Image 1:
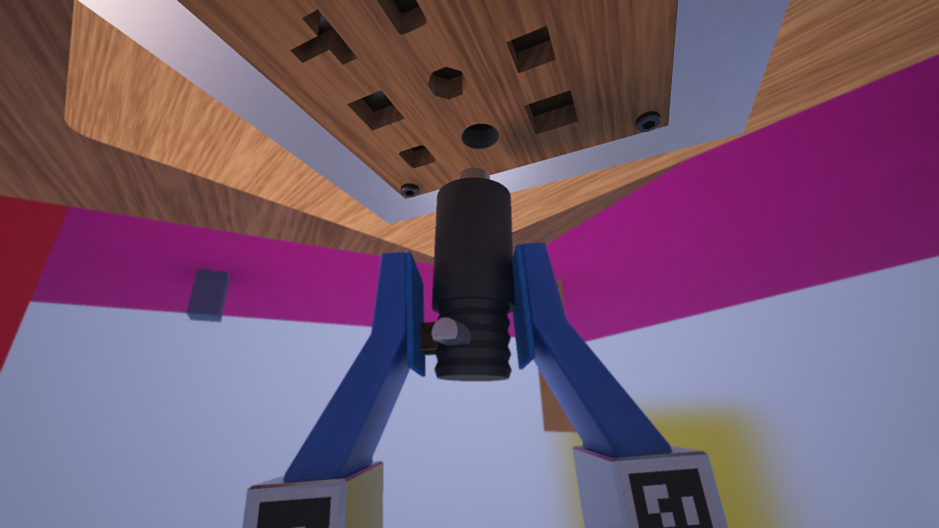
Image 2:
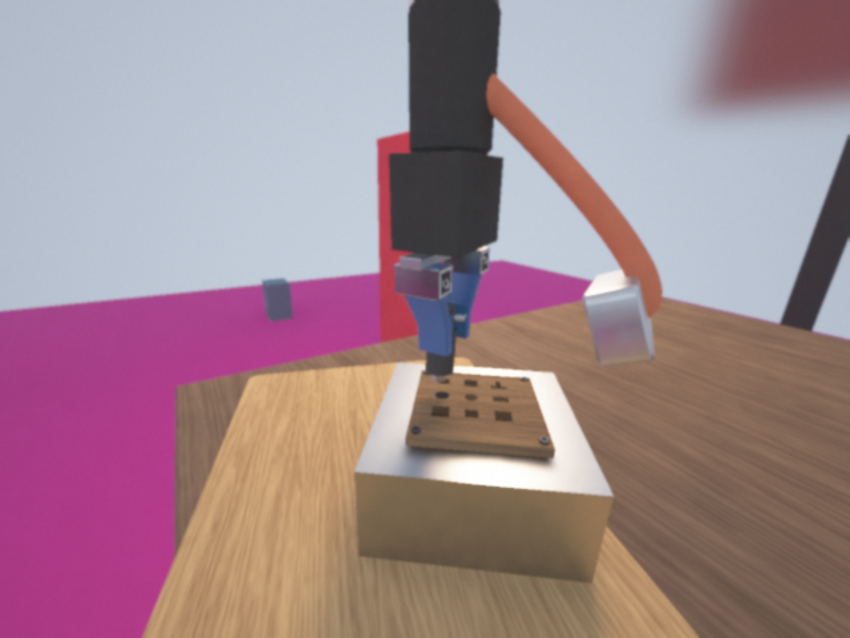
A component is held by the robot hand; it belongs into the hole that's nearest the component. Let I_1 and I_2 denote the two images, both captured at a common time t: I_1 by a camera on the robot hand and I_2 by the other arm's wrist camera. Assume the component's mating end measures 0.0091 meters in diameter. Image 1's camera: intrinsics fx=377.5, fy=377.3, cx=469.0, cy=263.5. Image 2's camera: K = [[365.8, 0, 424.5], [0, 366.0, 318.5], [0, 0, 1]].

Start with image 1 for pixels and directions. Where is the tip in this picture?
(474, 176)
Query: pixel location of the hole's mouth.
(480, 137)
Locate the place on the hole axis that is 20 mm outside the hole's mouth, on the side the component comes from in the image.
(483, 197)
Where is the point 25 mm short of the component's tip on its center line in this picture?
(473, 258)
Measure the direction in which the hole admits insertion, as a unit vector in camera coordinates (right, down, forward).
[-0.03, -0.93, 0.37]
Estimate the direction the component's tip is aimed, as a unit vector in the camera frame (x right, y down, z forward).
[0.01, -0.93, 0.37]
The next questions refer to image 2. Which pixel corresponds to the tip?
(438, 379)
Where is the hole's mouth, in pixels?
(442, 395)
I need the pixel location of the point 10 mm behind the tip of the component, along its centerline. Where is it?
(439, 366)
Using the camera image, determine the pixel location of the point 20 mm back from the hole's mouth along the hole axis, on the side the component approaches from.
(443, 369)
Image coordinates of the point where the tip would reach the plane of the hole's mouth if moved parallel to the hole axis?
(438, 392)
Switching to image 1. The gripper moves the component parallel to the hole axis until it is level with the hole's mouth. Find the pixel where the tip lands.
(472, 147)
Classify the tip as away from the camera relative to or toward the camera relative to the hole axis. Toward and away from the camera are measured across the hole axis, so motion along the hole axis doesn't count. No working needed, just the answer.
Away
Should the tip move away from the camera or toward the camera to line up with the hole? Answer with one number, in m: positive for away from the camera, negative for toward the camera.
-0.0041
